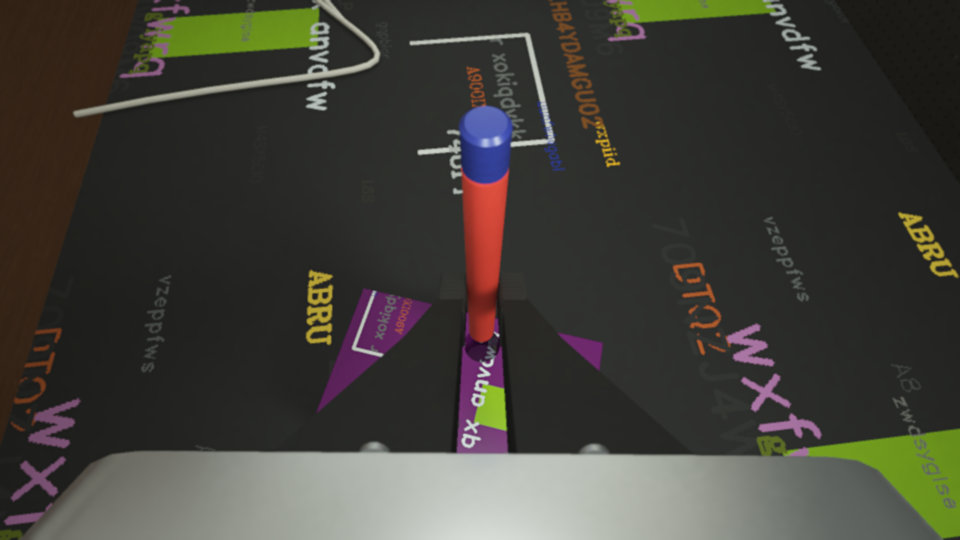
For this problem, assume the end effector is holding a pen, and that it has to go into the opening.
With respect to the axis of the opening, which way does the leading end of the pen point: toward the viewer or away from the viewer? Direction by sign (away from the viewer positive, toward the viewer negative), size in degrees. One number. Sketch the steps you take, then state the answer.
Leading end at (481, 342)
50 mm back along its center line: (482, 297)
If it were straight, that would be at (482, 296)
The difference has a component of 0.6 px toward the viewer
At about 2.7 px/mm, that's 0.6 / 2.7 = 0.2 mm
Its rear end leans asin(0.2 / 50) = 0° that way
Answer: 0
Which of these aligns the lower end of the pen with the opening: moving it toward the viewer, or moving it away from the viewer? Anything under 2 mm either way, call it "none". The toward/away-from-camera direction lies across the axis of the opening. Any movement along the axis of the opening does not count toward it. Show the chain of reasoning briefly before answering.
Leading end at (481, 342), opening at (482, 344)
Gap along the axis ≈ 7.4 mm
Pushed straight in, it lands at (481, 347)
Its miss has a component of 2.4 px toward the viewer
Scale that way ≈ 2.15 px/mm
Offset = 2.4 / 2.15 = 1.1 mm
Answer: none
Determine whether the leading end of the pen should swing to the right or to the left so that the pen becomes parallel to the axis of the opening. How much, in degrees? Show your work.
Leading end at (481, 342)
50 mm back along its center line: (482, 297)
If it were straight, that would be at (482, 296)
The difference has a component of 0.0 px to the left
At about 2.93 px/mm, that's 0.0 / 2.93 = 0.0 mm
Its rear end leans asin(0.0 / 50) = 0° that way
Answer: 0 deg
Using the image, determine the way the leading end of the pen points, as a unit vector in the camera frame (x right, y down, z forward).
[0.00, 0.44, 0.90]
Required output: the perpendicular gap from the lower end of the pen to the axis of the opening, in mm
1.2
